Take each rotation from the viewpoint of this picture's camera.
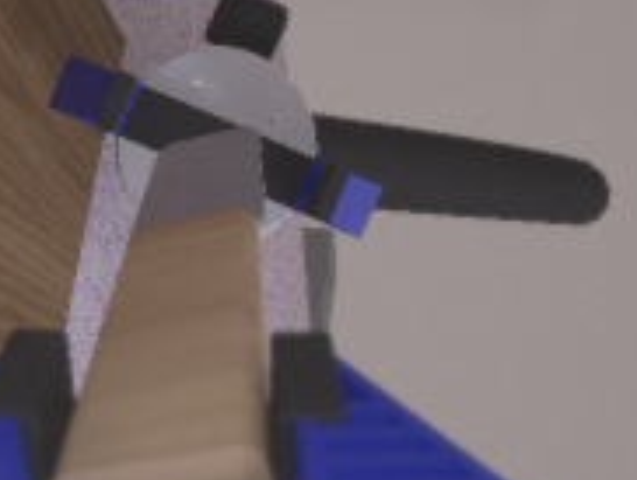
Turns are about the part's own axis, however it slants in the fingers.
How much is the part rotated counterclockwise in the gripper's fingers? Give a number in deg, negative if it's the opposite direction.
13

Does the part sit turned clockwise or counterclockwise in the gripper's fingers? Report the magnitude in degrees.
Counterclockwise, 13°
